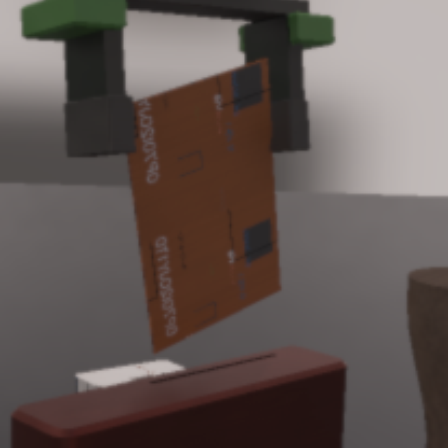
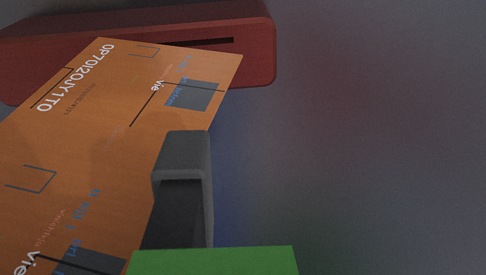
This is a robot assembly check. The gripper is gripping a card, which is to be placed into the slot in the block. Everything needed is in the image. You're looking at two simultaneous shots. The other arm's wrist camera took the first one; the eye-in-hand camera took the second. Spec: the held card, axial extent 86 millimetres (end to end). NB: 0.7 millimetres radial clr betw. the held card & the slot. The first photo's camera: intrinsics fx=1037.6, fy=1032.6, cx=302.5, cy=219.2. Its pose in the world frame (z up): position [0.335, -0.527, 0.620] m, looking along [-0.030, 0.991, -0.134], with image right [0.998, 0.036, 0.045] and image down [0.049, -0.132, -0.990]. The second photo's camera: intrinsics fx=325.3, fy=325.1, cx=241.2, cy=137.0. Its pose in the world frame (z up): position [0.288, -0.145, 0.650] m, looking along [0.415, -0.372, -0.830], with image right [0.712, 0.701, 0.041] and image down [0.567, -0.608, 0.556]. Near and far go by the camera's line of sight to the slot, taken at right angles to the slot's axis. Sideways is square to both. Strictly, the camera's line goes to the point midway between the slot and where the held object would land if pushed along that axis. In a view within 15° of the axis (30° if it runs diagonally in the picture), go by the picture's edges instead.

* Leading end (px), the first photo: [219, 320]
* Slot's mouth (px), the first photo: [216, 368]
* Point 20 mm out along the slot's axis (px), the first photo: [218, 309]
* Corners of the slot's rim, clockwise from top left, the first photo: [147, 382], [272, 354], [277, 355], [152, 383]
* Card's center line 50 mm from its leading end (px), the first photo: [207, 188]
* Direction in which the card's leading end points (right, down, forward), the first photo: [0.04, 0.88, 0.47]
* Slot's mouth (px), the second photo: [163, 45]
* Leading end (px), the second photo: [167, 46]
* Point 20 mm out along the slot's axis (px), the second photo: [153, 64]
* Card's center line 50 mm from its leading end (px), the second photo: [83, 149]
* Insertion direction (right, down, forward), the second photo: [-0.04, -0.56, 0.83]
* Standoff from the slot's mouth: 14.7 mm
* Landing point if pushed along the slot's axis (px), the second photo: [173, 33]
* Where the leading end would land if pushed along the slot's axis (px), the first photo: [218, 363]

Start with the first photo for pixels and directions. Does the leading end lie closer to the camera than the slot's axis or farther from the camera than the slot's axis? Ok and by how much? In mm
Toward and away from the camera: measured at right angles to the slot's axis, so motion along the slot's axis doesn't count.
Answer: Farther, 6.3 mm

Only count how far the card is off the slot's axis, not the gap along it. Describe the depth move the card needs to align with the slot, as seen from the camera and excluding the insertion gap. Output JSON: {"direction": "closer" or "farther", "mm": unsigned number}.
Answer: {"direction": "closer", "mm": 6.3}

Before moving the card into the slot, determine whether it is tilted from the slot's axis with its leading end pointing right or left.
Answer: Right

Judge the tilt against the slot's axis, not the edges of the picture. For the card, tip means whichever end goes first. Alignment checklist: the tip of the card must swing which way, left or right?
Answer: left

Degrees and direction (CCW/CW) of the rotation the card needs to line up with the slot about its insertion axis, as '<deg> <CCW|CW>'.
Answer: 4 CCW

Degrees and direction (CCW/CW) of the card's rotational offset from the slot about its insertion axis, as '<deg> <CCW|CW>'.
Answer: 4 CW

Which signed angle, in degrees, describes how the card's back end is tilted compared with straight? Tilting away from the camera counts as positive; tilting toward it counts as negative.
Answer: -20°

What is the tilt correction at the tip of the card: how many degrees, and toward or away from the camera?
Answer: 20° toward the camera

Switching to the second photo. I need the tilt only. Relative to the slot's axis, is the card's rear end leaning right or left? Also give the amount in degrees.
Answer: Left, 9°

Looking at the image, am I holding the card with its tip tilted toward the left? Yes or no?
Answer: No
